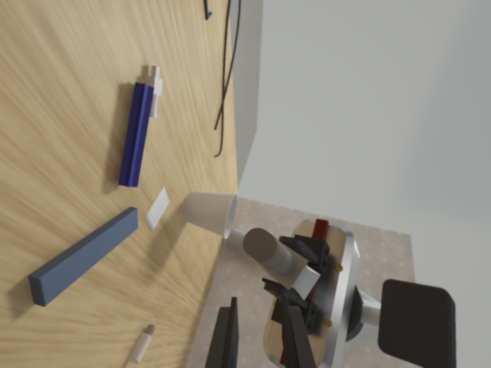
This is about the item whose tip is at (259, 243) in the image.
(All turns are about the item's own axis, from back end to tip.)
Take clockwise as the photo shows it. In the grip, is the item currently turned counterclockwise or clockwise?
Clockwise
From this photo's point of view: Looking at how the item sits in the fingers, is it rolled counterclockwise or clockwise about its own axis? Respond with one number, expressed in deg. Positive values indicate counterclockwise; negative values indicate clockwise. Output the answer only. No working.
-20
